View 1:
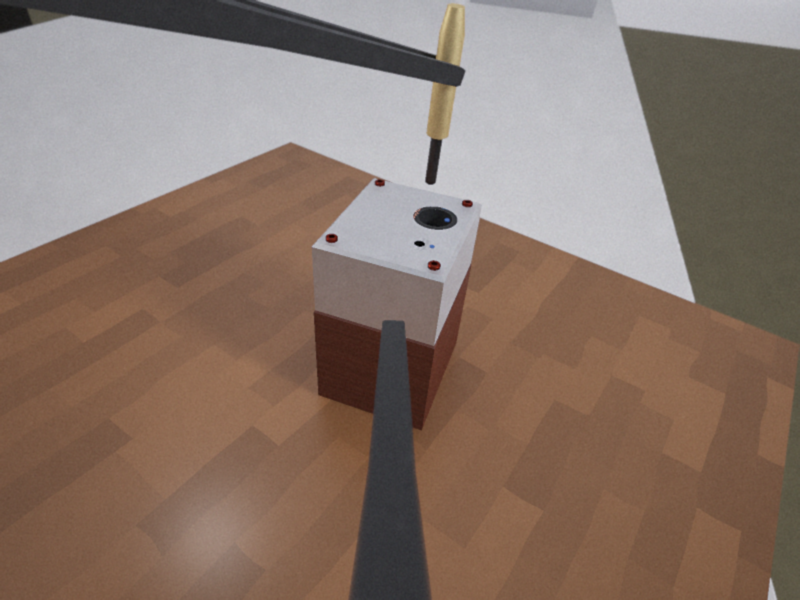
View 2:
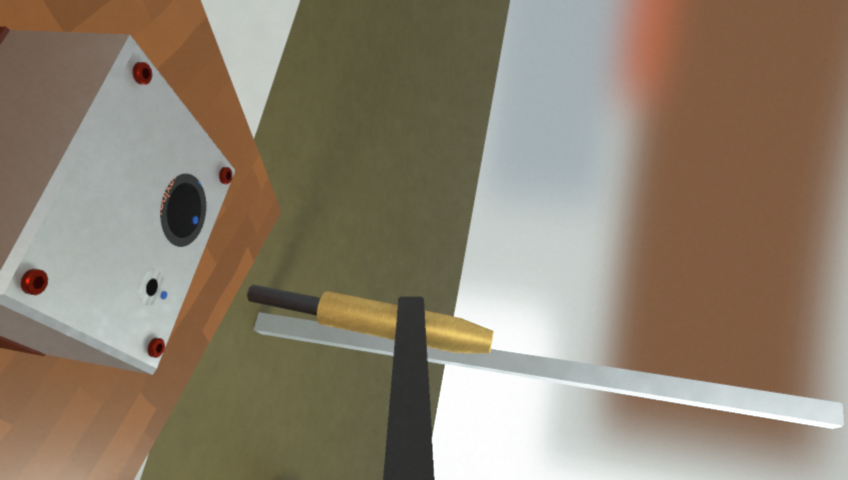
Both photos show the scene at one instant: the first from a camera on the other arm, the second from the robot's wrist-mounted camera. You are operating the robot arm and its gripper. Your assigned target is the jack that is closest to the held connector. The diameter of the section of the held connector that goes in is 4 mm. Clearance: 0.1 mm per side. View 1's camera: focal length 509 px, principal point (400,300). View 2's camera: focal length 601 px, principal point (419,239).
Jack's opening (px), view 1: (419,243)
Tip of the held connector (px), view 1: (430,183)
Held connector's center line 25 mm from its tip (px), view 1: (440,113)
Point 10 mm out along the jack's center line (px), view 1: (422,220)
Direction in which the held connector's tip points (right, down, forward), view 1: [-0.09, 0.73, 0.68]
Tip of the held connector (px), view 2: (249,292)
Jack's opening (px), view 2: (151,287)
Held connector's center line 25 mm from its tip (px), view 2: (353,313)
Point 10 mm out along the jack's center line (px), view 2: (189,293)
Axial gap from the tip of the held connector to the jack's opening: 24.1 mm
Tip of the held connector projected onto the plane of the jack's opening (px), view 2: (157,278)
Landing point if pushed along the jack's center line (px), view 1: (423,240)

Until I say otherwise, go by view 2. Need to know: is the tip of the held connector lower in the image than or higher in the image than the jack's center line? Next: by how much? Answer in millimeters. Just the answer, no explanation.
2.1 mm higher

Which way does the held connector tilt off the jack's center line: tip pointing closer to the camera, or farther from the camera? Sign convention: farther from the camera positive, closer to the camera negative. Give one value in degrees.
-1

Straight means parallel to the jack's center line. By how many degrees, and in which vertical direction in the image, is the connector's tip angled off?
3° up

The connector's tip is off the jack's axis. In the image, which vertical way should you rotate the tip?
Down

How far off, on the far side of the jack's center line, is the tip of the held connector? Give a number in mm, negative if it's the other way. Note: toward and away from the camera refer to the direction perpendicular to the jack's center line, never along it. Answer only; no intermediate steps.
1.5

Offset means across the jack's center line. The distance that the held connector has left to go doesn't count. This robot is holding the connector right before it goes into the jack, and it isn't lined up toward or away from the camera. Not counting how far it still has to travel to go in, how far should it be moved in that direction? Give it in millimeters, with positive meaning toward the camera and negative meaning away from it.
+1.5 mm

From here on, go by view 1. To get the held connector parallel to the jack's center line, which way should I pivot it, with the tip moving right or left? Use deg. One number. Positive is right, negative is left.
2
